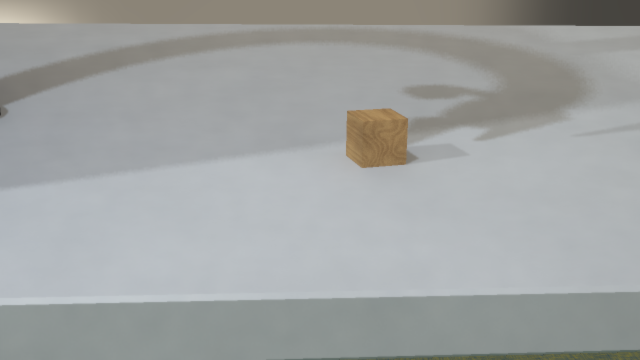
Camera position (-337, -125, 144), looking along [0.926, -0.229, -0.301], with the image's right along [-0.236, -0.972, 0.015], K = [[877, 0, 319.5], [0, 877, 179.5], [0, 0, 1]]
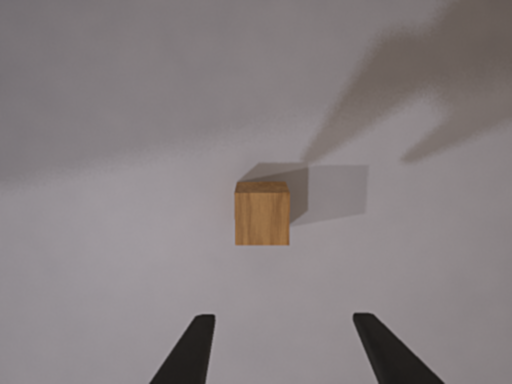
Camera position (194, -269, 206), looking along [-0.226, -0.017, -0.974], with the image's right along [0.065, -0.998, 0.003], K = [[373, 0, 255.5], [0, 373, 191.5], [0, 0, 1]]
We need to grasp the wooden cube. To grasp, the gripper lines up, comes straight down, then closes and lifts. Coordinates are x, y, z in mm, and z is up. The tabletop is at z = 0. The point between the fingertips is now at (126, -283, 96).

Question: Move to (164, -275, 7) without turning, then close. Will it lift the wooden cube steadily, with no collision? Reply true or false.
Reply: false

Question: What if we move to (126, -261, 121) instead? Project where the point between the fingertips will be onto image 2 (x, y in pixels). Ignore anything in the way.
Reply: (207, 366)

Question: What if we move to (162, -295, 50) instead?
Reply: (310, 185)

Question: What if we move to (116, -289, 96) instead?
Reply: (298, 347)

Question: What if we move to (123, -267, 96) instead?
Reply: (233, 324)
